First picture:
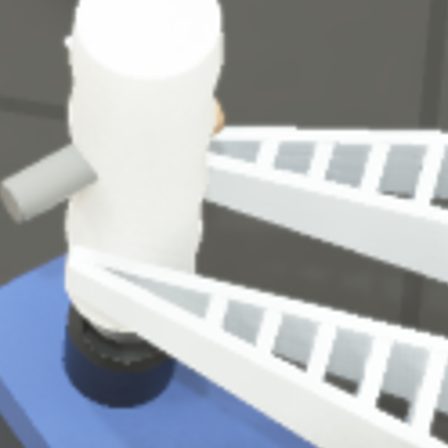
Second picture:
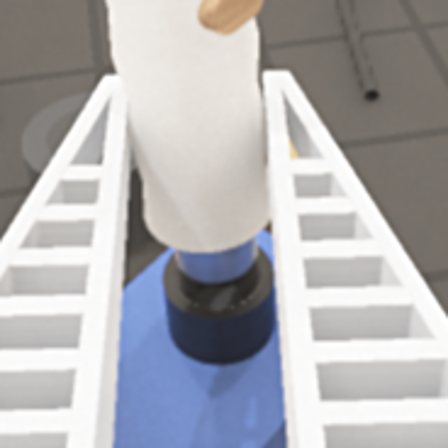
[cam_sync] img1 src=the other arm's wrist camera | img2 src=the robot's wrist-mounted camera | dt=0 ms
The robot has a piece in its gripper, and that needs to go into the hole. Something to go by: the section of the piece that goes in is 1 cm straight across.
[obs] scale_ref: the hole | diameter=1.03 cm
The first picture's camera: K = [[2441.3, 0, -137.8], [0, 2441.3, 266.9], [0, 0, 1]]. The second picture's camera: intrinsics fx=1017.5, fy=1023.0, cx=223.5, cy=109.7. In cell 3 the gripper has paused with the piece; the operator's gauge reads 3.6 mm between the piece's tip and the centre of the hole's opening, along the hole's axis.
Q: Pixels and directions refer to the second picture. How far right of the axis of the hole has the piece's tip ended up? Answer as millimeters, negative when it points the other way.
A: 0.0
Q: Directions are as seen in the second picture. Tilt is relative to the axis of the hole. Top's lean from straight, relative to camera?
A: 2° away from the camera.
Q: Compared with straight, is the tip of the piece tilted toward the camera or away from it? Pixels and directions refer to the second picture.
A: The tip is tilted 2° toward the camera.
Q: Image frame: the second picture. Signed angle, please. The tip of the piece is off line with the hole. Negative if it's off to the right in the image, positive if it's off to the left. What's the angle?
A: -3°
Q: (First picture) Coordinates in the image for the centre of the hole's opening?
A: (124, 322)
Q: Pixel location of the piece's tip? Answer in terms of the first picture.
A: (127, 307)
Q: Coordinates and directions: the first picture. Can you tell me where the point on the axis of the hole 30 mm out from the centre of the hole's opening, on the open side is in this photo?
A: (148, 182)
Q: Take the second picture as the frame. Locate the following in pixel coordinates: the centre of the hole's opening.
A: (218, 274)
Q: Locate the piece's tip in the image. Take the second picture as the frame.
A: (216, 254)
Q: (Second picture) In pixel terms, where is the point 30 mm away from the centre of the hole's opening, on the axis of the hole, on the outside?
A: (204, 78)
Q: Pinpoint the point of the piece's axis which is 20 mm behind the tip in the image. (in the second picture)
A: (197, 122)
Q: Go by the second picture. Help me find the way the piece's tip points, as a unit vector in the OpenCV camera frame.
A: [0.10, 0.80, 0.59]
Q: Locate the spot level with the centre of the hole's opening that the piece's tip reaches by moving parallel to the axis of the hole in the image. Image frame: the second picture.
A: (218, 274)
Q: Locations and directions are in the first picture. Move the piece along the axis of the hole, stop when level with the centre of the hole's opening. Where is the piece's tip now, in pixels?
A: (124, 322)
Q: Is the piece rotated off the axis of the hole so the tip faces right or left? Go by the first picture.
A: right
